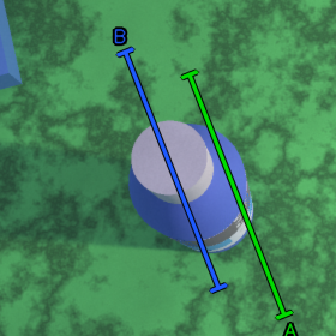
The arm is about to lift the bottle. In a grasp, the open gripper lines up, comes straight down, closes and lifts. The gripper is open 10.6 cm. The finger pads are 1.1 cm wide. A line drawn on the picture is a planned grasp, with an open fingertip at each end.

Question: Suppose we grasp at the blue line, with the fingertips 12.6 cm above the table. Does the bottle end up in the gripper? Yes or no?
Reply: Yes
